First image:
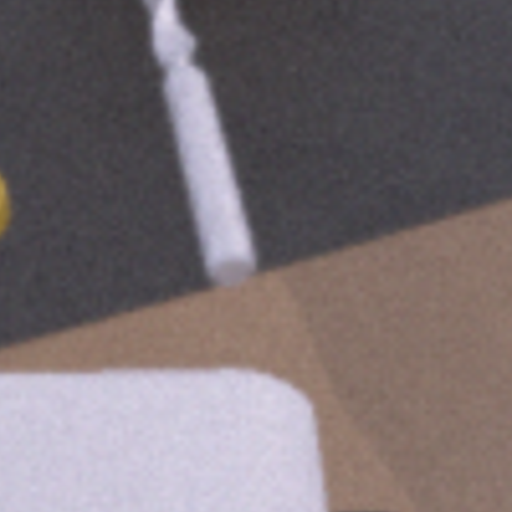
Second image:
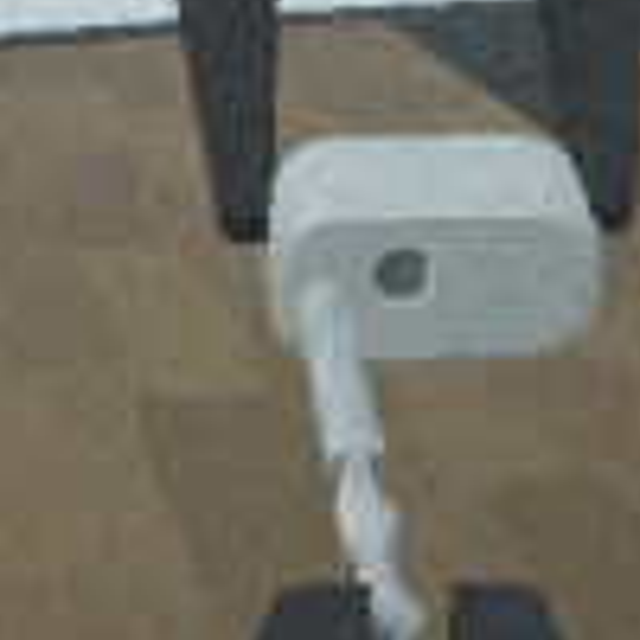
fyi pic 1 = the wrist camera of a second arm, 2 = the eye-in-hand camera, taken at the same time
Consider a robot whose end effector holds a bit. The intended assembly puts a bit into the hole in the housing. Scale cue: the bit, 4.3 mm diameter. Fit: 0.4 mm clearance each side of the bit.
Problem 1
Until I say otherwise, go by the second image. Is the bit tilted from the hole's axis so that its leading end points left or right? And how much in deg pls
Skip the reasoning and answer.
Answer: 6° left

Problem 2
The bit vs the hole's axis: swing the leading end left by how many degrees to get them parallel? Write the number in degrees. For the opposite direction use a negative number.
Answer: -6

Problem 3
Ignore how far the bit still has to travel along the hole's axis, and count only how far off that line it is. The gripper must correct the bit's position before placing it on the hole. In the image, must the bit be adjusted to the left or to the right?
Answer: To the right

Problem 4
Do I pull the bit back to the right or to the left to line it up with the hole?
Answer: right

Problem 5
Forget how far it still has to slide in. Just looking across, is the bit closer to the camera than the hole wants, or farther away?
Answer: closer

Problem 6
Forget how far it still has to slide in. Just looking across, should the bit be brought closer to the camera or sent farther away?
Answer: farther away
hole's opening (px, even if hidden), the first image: (148, 415)
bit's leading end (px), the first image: (233, 272)
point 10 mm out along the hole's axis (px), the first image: (144, 319)
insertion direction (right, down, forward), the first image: [0.01, 0.75, -0.66]
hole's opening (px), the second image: (404, 278)
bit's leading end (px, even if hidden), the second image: (321, 300)
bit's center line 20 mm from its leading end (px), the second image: (347, 422)
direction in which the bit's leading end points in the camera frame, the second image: [-0.14, -0.43, 0.89]
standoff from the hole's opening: 12 mm
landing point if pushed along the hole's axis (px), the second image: (322, 242)
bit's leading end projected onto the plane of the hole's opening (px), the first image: (245, 385)

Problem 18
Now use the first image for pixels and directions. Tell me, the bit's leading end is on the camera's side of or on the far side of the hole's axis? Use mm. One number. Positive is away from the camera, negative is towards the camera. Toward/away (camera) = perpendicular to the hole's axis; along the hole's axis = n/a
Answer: -3

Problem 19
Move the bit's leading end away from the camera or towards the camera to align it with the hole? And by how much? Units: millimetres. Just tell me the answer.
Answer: 3 mm away
